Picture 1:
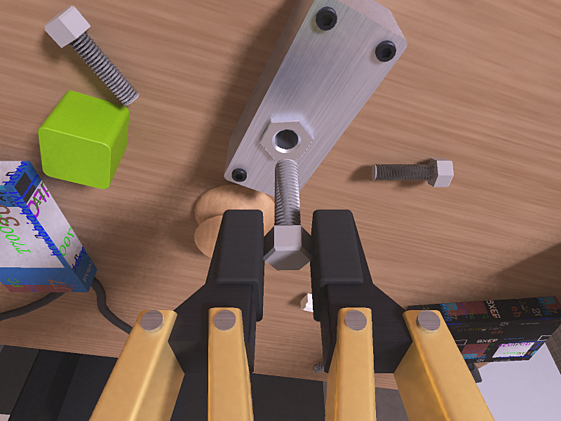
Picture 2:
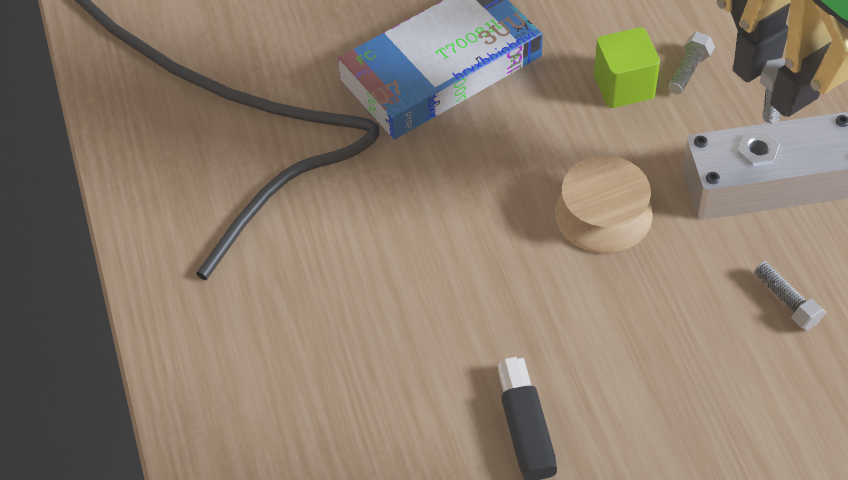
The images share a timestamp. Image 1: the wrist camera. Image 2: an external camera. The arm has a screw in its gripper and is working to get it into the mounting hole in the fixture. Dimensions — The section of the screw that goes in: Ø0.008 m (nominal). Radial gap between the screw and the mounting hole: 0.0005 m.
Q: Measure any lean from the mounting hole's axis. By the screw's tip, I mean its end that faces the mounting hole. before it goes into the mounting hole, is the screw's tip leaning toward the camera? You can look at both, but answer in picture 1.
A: yes
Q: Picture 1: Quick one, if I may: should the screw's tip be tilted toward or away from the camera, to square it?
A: Away
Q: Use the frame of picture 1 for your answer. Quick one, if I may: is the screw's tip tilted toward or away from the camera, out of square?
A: Toward
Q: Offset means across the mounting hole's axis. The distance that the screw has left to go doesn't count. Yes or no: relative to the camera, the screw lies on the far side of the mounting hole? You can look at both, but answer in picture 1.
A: No
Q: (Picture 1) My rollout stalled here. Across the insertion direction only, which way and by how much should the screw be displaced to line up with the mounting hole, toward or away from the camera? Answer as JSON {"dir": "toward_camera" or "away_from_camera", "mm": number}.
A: {"dir": "away_from_camera", "mm": 3.6}
